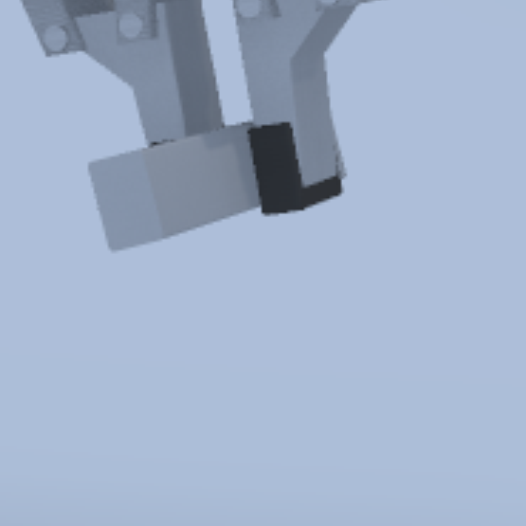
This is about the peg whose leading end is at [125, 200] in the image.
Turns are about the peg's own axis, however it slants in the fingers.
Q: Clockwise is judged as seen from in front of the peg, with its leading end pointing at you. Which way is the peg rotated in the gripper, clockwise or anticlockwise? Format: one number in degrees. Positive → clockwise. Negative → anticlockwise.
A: -5
